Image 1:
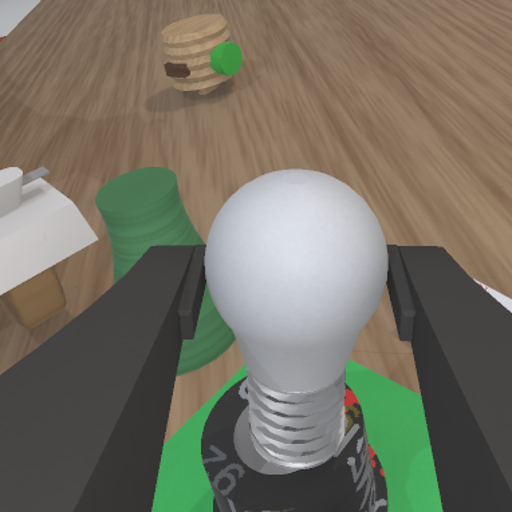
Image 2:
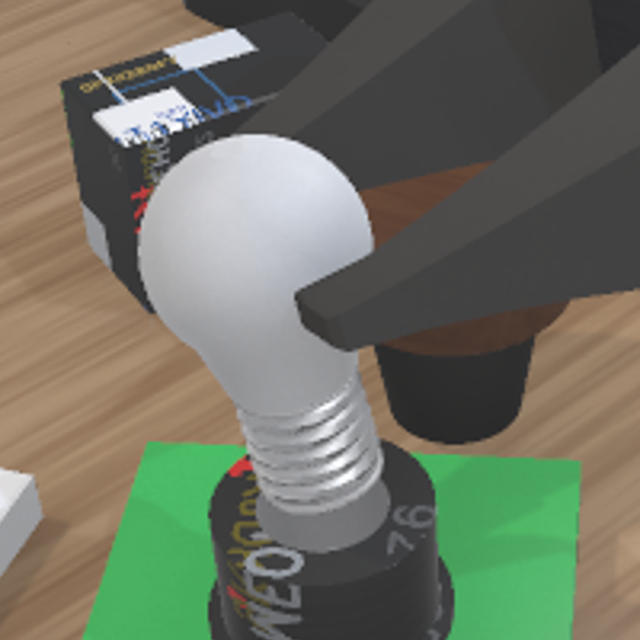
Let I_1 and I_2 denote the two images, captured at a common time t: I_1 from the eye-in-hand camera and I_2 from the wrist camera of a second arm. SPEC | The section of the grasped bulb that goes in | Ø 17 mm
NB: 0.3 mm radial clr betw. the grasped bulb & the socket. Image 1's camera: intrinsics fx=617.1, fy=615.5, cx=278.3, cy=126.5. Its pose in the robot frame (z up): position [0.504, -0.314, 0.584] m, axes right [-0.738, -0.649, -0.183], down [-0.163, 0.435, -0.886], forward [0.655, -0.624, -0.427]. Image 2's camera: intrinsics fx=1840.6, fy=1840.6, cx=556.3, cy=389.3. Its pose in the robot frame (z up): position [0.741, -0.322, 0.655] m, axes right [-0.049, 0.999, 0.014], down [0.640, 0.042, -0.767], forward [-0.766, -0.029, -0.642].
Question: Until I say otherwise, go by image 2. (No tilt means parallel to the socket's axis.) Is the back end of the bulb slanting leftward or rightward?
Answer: It slants leftward.
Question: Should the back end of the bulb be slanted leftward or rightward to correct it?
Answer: It should be slanted rightward.
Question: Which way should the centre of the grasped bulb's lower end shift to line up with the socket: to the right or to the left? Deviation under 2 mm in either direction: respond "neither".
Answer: neither
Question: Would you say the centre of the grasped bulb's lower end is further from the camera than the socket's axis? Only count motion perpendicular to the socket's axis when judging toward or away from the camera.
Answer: yes
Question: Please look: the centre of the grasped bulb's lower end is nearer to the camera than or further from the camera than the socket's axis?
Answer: further
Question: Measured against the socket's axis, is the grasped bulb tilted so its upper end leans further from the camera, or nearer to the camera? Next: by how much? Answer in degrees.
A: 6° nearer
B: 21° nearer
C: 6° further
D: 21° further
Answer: C
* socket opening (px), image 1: (281, 428)
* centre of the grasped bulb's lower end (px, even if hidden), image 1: (296, 430)
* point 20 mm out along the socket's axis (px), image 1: (259, 347)
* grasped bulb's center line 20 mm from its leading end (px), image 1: (296, 338)
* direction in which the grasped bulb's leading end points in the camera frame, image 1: [0.01, 0.93, 0.36]
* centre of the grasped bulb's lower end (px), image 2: (323, 477)
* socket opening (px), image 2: (322, 504)
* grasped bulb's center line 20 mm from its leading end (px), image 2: (286, 353)
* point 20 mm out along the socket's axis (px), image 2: (311, 387)
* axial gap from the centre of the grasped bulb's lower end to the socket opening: 1.6 mm
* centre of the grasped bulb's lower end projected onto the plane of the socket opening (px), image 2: (324, 485)
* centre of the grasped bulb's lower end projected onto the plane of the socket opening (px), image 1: (297, 436)
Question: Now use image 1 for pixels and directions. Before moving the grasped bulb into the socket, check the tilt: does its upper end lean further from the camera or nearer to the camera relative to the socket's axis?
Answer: further
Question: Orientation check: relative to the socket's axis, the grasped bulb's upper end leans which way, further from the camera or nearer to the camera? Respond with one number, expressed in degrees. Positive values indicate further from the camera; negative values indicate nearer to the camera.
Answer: 3
